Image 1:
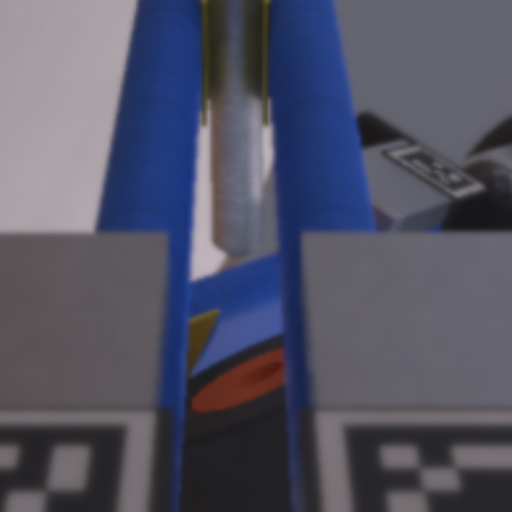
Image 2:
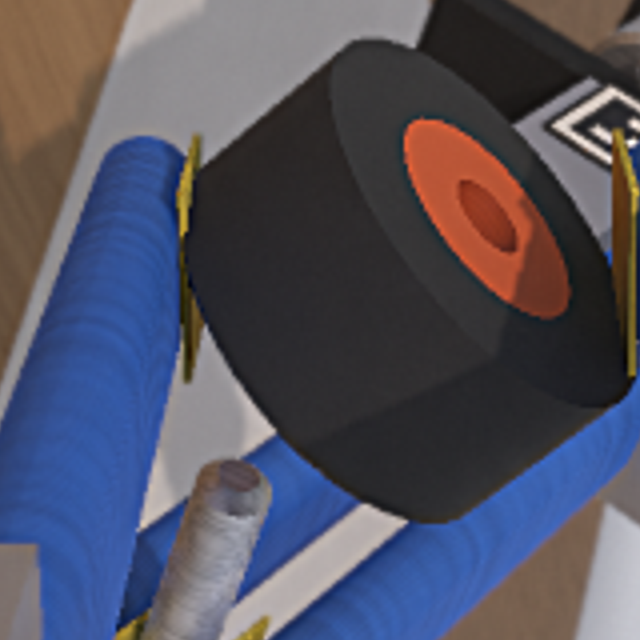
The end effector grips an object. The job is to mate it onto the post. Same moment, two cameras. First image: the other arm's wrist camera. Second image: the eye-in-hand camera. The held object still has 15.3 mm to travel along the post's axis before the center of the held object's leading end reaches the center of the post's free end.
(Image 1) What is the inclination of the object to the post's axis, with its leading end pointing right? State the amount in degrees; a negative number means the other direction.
-22
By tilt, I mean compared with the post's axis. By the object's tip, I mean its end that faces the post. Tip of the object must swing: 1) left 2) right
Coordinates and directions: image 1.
2
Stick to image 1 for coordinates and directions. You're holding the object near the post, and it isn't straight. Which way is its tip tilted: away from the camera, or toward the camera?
away
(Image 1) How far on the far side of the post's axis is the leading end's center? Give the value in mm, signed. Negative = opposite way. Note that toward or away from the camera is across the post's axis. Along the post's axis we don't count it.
-3
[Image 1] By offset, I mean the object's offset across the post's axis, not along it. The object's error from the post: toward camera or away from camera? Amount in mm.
Toward camera, 3 mm.
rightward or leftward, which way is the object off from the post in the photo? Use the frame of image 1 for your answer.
rightward
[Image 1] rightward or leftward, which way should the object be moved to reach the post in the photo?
leftward
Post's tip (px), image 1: [237, 249]
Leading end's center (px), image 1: [257, 375]
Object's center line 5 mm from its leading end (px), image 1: [273, 414]
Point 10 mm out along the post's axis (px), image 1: [238, 323]
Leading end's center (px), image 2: [332, 338]
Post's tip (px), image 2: [238, 475]
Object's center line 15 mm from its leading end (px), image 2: [471, 229]
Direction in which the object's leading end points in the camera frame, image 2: [-0.71, 0.61, 0.34]
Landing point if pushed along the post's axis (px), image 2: [282, 474]
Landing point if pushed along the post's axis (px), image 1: [256, 262]
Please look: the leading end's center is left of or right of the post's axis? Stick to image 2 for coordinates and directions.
Right
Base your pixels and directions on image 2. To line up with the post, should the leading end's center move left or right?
Left
